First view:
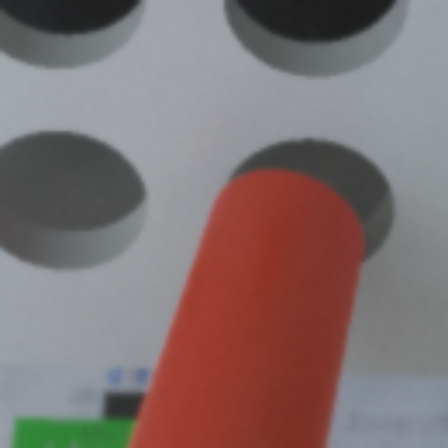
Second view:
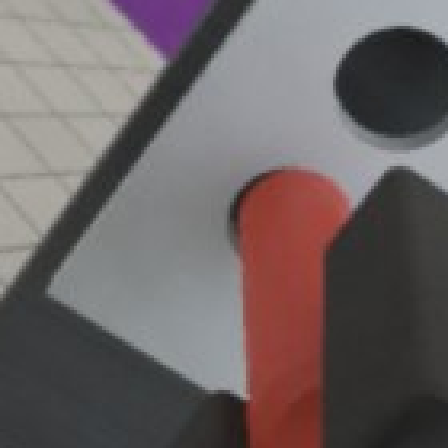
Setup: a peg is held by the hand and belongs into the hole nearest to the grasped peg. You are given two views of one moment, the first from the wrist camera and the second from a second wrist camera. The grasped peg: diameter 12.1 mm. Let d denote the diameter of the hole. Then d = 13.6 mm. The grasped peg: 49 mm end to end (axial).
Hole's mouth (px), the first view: (307, 209)
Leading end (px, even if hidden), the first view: (289, 220)
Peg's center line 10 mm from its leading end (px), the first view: (261, 328)
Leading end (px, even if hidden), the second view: (295, 220)
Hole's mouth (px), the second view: (290, 226)
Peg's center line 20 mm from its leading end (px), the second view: (309, 287)
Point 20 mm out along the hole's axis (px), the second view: (280, 323)
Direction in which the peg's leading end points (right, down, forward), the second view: [-0.09, -0.28, 0.95]
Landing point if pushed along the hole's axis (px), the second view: (296, 216)
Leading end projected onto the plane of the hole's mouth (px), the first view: (290, 210)
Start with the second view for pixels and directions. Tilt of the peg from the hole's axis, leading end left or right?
Left
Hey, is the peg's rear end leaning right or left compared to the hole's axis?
Right
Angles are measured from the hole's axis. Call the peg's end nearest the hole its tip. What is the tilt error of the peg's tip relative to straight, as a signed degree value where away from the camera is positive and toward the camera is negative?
+9°
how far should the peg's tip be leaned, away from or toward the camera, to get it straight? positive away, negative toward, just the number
-9°
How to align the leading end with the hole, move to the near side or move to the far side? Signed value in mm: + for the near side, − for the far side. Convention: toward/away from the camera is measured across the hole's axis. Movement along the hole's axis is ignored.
-1
